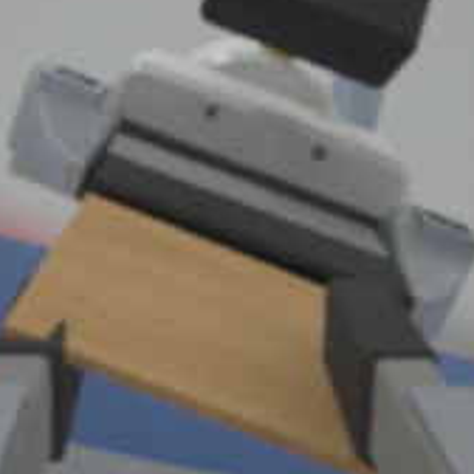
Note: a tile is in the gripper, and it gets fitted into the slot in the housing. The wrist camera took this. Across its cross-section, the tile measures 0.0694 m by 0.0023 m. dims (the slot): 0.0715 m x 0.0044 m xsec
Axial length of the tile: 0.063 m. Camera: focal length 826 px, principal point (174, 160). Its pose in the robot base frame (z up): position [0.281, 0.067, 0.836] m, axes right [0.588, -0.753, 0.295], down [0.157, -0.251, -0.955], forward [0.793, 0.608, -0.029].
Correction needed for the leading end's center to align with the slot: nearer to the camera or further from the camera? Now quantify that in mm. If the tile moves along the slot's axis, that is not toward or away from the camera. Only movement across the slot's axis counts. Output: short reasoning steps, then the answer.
Leading end at (236, 258), slot at (249, 257)
Gap along the axis ≈ 4.8 mm
Pushed straight in, it lands at (235, 250)
Its miss has a component of 8.6 px nearer to the camera
Scale that way ≈ 4.31 px/mm
Offset = 8.6 / 4.31 = 2.0 mm
Answer: Further, 2.0 mm
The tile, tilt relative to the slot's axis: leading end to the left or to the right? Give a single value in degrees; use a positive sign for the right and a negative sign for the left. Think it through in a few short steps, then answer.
Leading end at (236, 258)
50 mm back along its center line: (231, 376)
If it were straight, that would be at (247, 368)
The difference has a component of 16.9 px to the left
At about 6.43 px/mm, that's 16.9 / 6.43 = 2.6 mm
Its back end leans asin(2.6 / 50) = 3° that way, so its leading end points to the right
Answer: +3
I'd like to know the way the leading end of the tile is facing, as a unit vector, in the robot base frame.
[0.77, 0.59, 0.24]
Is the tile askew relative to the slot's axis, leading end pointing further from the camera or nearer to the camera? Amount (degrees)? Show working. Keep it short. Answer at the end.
If it were straight, the tile would be seen about 20° from end-on
It's seen about 21° from end-on
Its back end leans 21 - 20 = 1° further from the camera, so its leading end points nearer to the camera
Answer: Nearer, 1 degree
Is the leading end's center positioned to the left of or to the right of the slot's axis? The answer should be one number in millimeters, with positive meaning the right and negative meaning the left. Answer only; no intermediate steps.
-2.9
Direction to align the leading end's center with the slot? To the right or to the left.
Right
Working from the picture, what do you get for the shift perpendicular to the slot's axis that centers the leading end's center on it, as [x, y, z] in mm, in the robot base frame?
[2.3, -2.6, -0.6]
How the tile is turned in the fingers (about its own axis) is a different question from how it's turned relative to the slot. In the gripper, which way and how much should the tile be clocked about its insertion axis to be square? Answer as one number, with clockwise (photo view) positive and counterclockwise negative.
-21°
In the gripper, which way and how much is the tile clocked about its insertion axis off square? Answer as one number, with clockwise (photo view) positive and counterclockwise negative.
21°
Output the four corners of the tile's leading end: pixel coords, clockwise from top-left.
(90, 194), (384, 312), (380, 321), (87, 203)
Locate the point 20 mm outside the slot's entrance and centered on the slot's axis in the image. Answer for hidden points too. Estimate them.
(255, 292)
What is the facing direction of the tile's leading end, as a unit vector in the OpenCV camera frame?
[0.09, -0.25, 0.96]
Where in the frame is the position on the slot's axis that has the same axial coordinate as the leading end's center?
(250, 265)
